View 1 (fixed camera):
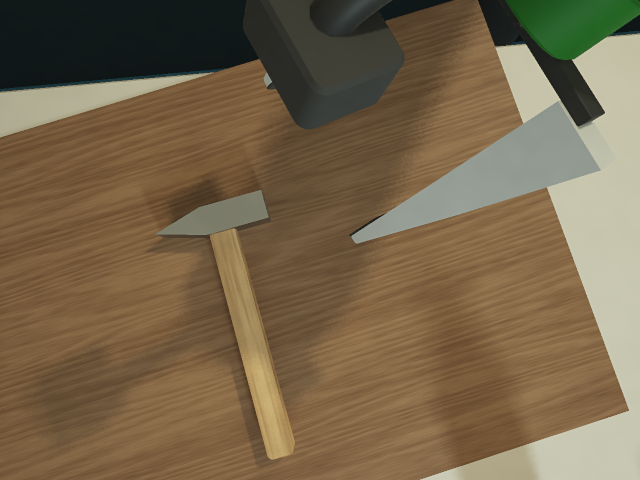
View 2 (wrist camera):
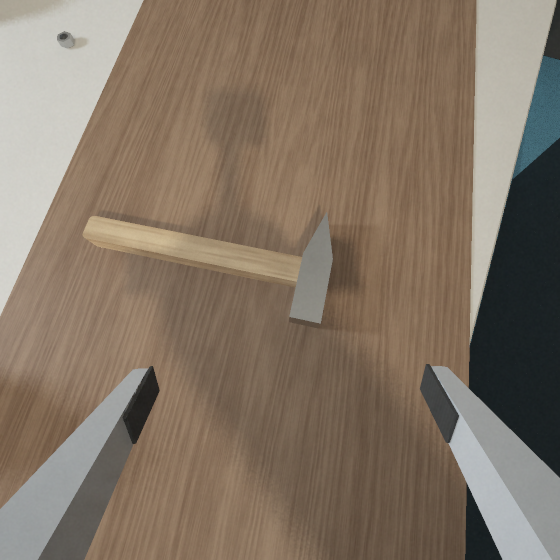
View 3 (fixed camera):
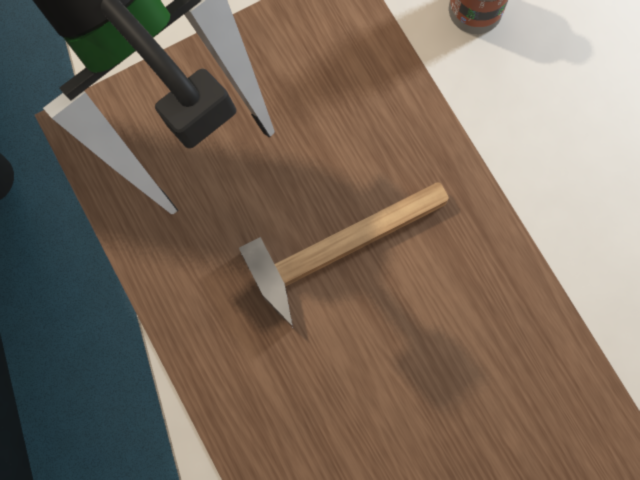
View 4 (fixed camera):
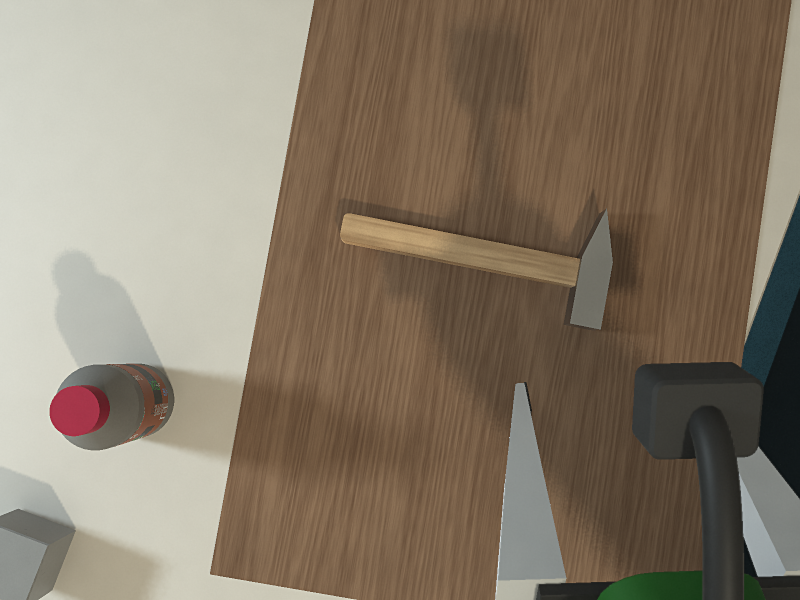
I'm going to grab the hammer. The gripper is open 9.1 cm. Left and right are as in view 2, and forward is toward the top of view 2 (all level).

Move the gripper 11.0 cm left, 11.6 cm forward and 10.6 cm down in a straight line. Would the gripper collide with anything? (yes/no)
yes
